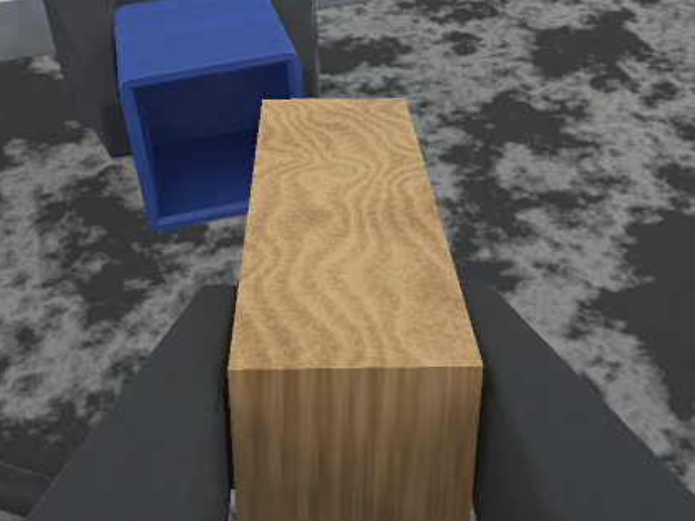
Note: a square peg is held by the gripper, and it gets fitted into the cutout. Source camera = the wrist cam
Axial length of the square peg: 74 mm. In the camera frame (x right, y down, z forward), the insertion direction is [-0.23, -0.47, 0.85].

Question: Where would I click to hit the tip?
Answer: [333, 163]

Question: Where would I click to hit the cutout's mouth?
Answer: [222, 145]

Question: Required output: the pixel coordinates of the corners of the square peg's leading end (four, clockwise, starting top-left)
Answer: [262, 99], [405, 98], [400, 223], [266, 224]

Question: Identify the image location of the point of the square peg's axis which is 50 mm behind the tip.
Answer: [345, 328]

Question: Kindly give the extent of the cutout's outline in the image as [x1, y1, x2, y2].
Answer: [133, 64, 302, 220]

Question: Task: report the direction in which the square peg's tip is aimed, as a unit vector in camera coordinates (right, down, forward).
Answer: [-0.02, -0.40, 0.92]

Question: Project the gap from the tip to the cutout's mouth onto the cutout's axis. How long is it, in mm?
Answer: 13.5 mm

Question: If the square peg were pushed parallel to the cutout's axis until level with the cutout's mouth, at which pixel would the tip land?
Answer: [317, 128]

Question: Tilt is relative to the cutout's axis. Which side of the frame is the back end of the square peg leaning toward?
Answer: Left

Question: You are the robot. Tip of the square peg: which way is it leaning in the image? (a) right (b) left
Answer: a

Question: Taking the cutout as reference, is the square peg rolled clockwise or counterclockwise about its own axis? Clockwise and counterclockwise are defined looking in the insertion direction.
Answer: clockwise

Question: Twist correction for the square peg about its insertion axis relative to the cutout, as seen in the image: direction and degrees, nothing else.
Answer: counterclockwise 5°

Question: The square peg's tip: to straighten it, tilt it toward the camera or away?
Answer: Toward, by 9°.

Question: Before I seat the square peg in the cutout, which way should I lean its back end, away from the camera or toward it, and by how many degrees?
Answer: Away from the camera, by 9 degrees.

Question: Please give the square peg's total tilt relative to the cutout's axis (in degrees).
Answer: 13 degrees
